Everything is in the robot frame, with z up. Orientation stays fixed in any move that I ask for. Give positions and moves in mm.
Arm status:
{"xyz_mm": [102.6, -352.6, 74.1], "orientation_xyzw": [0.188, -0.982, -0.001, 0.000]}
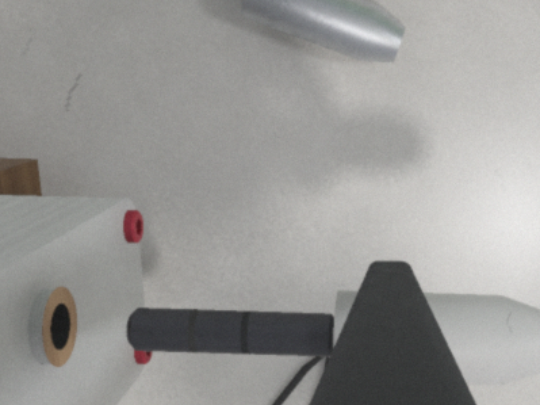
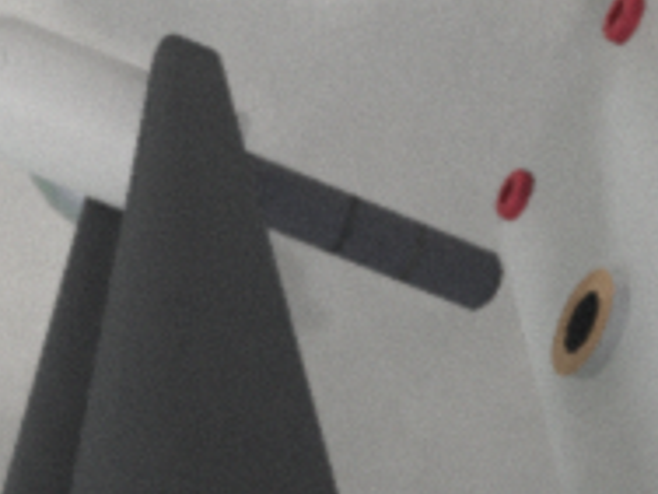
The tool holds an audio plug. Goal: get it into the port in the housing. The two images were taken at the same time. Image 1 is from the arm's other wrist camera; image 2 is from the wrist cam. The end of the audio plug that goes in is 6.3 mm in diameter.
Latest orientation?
[0.188, -0.982, -0.001, 0.000]

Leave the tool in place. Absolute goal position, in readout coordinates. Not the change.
[102.6, -352.6, 74.1]
